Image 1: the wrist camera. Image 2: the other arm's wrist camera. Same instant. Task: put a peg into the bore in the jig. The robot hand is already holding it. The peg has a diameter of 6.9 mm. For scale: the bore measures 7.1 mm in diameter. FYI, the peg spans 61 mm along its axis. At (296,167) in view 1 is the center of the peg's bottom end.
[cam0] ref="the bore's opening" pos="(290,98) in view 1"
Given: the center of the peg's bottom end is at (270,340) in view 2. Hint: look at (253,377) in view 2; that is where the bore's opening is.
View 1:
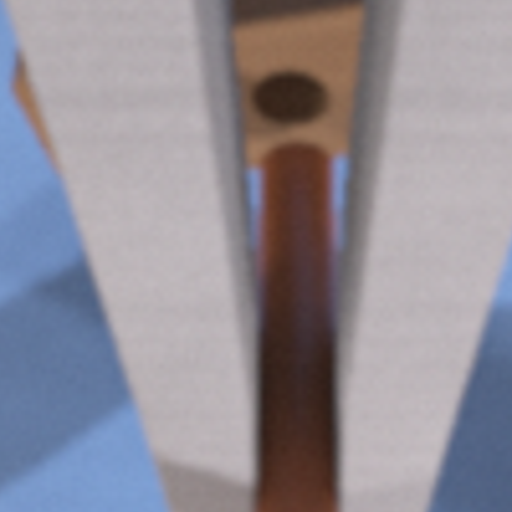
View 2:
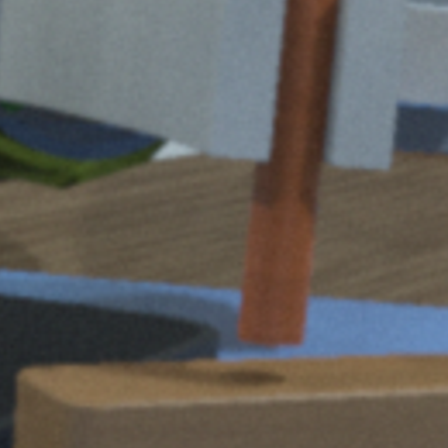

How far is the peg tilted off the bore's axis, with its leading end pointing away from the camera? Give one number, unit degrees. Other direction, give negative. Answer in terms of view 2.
-1

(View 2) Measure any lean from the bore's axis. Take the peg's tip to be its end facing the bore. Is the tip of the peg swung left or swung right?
It's swung left.

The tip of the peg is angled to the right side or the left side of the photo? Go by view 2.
It is angled to the left side.

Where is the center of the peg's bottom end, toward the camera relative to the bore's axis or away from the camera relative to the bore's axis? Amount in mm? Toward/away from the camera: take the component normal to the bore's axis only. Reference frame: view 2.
toward, 3 mm

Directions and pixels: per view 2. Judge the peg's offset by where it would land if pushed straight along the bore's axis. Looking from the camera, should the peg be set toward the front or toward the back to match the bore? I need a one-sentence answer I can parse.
It should be set toward the back.
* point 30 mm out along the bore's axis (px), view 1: (274,380)
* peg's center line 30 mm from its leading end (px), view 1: (296,453)
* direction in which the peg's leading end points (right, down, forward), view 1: [0.00, -0.83, 0.56]
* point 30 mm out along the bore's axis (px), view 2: (271,90)
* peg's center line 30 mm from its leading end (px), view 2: (300,47)
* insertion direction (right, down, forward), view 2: [-0.05, 0.99, 0.16]
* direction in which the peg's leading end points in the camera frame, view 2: [-0.09, 0.99, 0.14]
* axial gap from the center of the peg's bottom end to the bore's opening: 5 mm
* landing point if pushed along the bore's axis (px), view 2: (267,385)
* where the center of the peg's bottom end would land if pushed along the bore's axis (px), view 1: (299,128)
